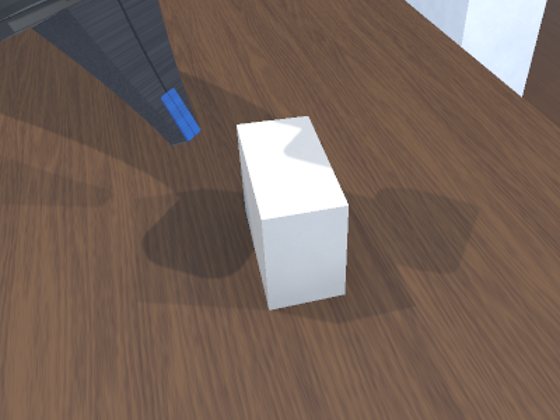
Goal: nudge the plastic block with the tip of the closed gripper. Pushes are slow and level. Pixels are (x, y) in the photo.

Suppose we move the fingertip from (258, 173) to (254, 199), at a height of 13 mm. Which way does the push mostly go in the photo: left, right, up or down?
down

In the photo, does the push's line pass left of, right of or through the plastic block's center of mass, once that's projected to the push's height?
Left of it

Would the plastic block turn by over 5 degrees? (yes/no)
yes
